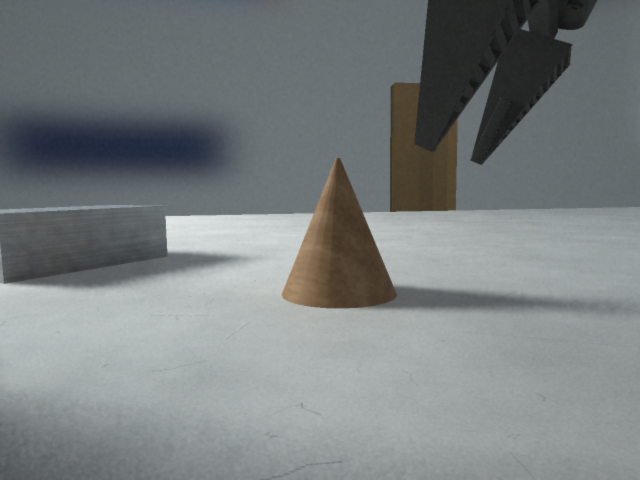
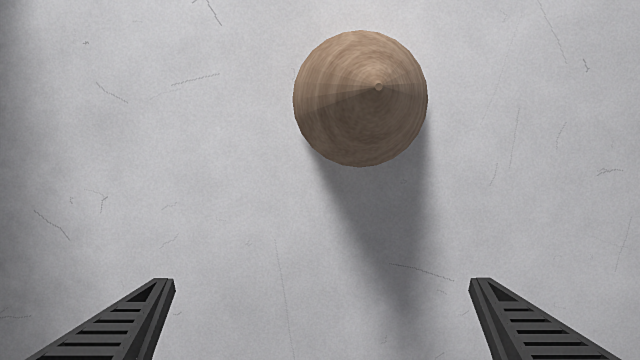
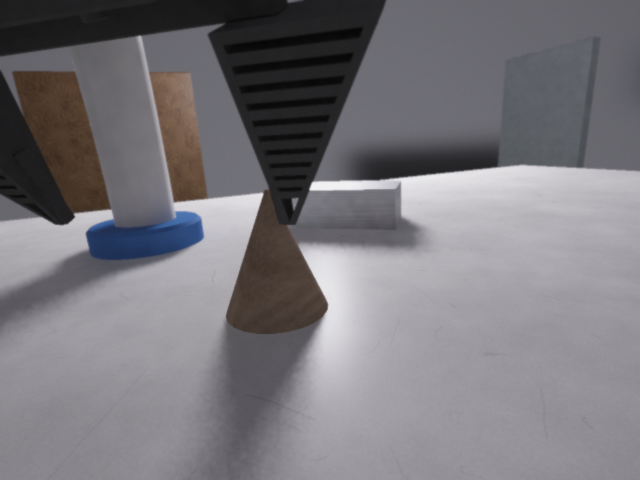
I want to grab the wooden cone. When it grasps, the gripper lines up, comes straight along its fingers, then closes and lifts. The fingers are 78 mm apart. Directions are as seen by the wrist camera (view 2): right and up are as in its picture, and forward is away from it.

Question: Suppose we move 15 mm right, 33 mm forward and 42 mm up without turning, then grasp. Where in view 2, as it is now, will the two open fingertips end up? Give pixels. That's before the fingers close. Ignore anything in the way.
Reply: [251, 135] and [484, 135]

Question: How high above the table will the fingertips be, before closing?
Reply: 18 mm

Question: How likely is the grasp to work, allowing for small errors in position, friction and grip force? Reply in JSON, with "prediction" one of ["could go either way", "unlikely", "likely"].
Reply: {"prediction": "unlikely"}

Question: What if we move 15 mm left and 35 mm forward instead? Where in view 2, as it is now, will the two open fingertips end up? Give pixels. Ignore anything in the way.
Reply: [160, 261] and [391, 261]

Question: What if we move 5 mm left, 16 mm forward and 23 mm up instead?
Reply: [173, 195] and [434, 195]
